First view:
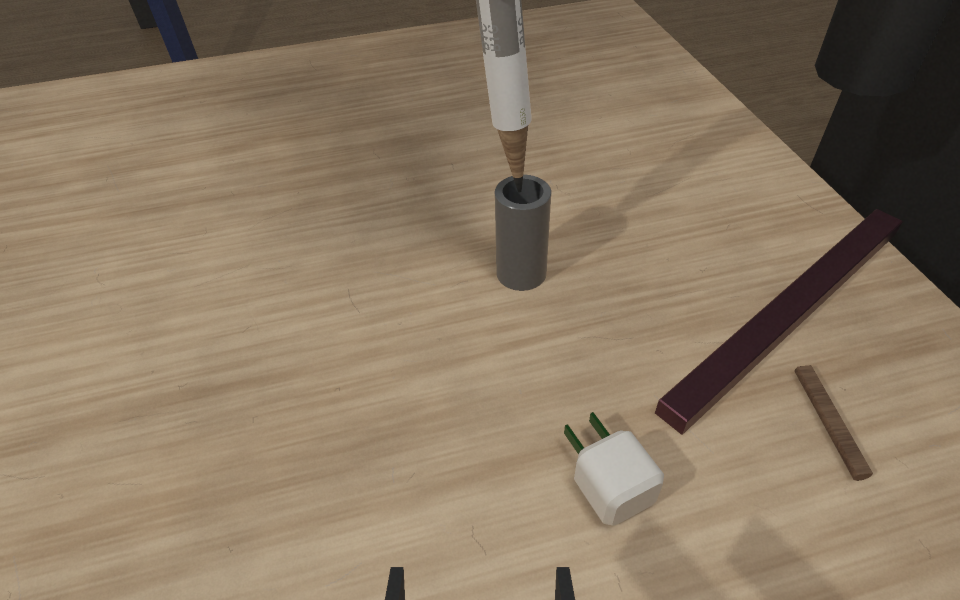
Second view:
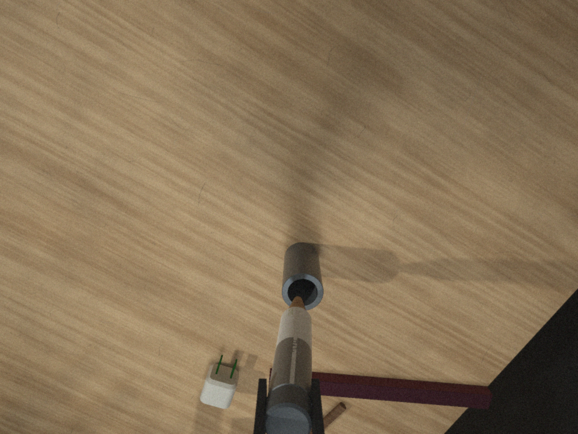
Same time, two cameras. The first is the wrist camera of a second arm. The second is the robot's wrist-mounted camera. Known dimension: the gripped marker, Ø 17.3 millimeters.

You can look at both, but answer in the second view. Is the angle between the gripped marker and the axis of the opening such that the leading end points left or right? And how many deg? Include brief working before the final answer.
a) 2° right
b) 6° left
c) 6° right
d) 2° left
Leading end at x=298, y=294
50 mm back along its center line: x=295, y=332
If it were straight, that would be at x=299, y=340
The difference has a component of 3.7 px left
At about 1.9 px/mm, that's 3.7 / 1.9 = 1.9 mm
Its tail end leans asin(1.9 / 50) = 2° that way, so its leading end points right
=> a

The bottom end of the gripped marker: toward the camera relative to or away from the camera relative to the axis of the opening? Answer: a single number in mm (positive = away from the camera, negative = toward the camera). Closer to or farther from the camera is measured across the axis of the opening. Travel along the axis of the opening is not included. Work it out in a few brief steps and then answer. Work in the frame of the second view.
The second view: leading end at x=298, y=294, opening at x=302, y=292
The first view: leading end at x=519, y=191, opening at x=522, y=191
Let g be the gap along the axis, d the offset away from the second view's camera, and s the offset to the right in the second view
s ≈ -2.8 mm
In the second view it looks 1.0 mm out along the axis: 0.48 g + 0.88 d + 0.01 s = 1.0
In the first view it looks -0.1 mm out along the axis: 0.79 g - 0.39 d + 0.47 s = -0.1
Solving: g = 1.7 mm, d = 0.3 mm
=> +0.3

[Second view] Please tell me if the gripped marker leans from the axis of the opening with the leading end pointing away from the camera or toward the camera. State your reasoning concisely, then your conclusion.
Leading end at x=298, y=294
50 mm back along its center line: x=295, y=332
If it were straight, that would be at x=299, y=340
The difference has a component of 8.2 px toward the camera
At about 1.64 px/mm, that's 8.2 / 1.64 = 5.0 mm
Its tail end leans asin(5.0 / 50) = 6° that way, so its leading end points away from the camera
=> away
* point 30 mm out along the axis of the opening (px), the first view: x=523, y=137
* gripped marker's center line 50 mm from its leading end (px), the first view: x=509, y=95
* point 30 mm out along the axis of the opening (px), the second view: x=303, y=317
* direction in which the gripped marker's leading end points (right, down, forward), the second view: [0.06, -0.20, 0.98]
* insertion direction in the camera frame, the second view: [0.02, -0.30, 0.95]
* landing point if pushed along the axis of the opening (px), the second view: x=298, y=293
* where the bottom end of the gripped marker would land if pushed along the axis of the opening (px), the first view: x=519, y=193

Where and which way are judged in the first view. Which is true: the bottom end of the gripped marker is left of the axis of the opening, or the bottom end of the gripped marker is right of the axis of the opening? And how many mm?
left, 1.6 mm

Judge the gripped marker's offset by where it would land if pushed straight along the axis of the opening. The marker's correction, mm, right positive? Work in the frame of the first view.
1.6 mm
